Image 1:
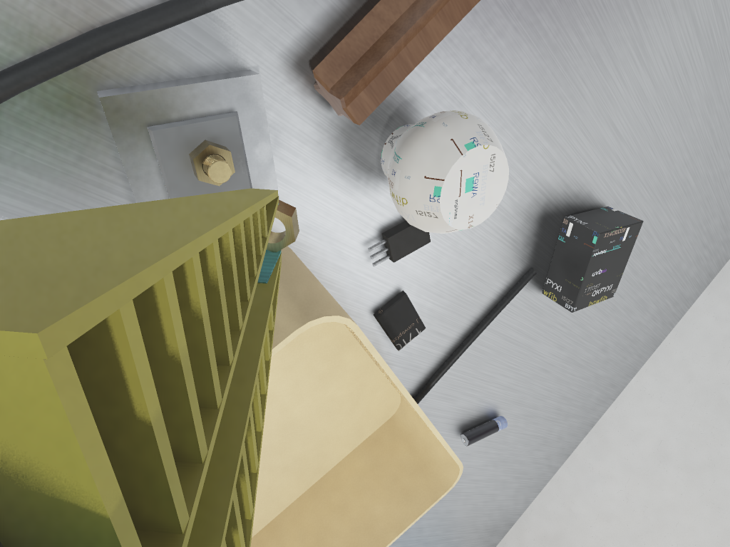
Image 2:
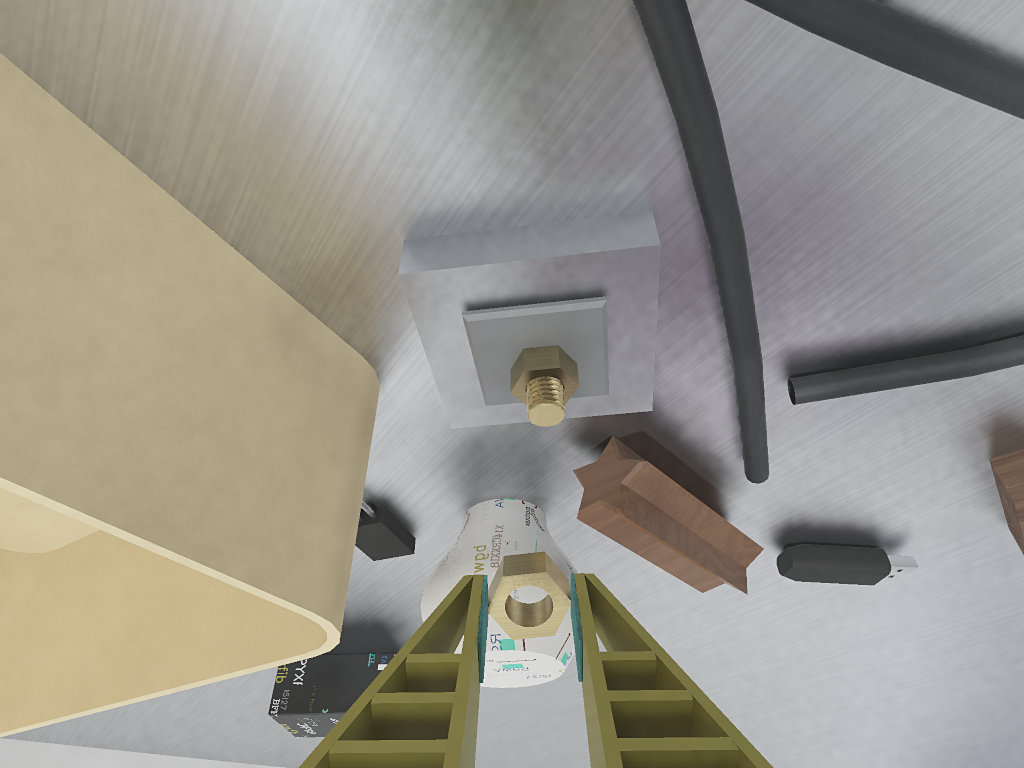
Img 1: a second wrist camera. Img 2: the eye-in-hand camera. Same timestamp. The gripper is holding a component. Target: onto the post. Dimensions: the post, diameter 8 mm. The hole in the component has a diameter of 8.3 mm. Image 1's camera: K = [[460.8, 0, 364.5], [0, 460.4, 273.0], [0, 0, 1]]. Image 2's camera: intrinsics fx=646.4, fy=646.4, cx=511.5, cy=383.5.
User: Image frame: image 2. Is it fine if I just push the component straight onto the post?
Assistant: Not yet. Tilt the component's back end 33 degrees farther from the camera, pivoting on its leading end. Shift the component 4.8 mm right and 7.0 mm closer to the camera. Then slide it straight on.
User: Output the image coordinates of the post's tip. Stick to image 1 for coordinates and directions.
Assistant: x=220, y=172
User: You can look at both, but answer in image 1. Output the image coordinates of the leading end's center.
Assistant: x=276, y=219
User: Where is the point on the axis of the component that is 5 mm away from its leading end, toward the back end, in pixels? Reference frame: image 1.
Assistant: x=272, y=227
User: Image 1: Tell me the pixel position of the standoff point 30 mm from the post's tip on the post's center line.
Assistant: x=247, y=205
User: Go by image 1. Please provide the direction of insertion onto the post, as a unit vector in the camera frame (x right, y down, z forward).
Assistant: [-0.49, -0.47, 0.73]
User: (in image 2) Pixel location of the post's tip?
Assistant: x=546, y=416
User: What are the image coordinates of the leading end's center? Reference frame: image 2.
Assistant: x=528, y=583
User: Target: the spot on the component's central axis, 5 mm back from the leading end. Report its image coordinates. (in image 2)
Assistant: x=528, y=600
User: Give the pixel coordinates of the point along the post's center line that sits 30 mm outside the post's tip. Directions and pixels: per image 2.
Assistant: x=553, y=550
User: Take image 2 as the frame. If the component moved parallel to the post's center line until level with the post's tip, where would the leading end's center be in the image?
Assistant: x=524, y=436
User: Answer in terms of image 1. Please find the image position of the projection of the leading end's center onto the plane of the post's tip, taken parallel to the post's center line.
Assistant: x=242, y=183
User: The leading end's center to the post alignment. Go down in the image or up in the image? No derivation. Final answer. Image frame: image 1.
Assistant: up
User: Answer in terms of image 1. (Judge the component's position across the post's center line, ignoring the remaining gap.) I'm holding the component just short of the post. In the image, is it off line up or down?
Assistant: down
